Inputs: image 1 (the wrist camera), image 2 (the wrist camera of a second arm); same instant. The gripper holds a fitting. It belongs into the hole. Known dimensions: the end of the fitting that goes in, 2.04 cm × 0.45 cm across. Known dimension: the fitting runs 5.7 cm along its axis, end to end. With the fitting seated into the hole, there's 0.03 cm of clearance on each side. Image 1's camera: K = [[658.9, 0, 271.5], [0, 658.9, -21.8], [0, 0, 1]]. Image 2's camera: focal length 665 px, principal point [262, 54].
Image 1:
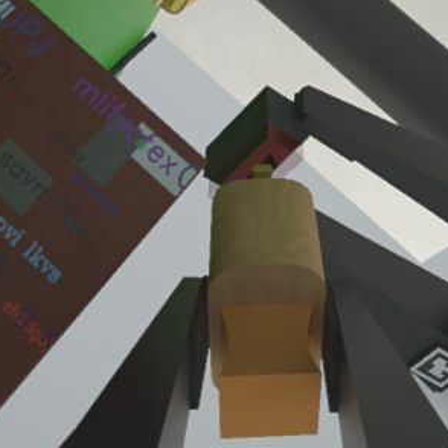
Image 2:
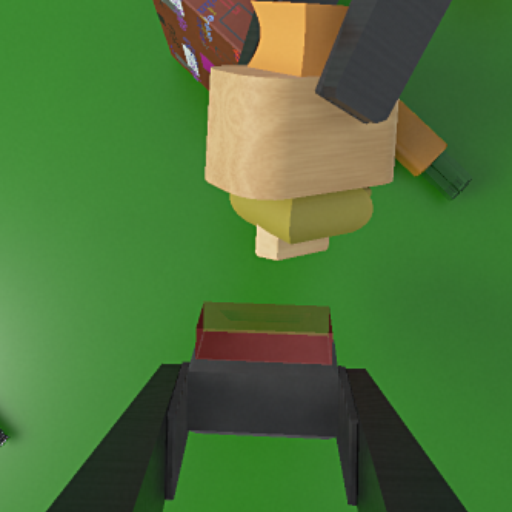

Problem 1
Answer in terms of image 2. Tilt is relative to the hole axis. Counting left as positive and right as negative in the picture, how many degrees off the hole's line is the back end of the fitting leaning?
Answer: -2°
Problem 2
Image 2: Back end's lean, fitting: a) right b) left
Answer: a
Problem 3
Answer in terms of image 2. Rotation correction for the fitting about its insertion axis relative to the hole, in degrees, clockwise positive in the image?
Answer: +38
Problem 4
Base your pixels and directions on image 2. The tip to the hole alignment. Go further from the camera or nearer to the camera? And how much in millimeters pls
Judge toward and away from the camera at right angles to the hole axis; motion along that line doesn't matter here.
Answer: 3.7 mm nearer
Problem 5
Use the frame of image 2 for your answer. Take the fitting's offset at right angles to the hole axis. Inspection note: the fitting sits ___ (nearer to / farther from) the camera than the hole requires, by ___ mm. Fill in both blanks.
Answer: Farther from, 3.7 mm
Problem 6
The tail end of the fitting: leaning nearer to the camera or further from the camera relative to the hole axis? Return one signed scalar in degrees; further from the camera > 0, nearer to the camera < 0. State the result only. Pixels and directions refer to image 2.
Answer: 0
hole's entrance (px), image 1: [255, 178]
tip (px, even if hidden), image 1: [259, 194]
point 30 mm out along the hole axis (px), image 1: [255, 263]
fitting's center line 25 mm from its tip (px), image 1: [263, 270]
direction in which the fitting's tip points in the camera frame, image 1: [-0.05, -0.44, 0.90]
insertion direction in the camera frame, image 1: [-0.02, -0.47, 0.88]
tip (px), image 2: [297, 252]
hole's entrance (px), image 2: [265, 316]
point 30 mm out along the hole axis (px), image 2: [267, 185]
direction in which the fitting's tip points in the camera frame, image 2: [-0.06, 1.00, 0.07]
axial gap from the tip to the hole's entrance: 13.8 mm
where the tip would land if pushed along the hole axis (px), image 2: [295, 310]
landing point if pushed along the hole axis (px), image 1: [259, 158]
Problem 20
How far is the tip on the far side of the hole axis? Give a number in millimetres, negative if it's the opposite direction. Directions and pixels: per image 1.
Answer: -7.8
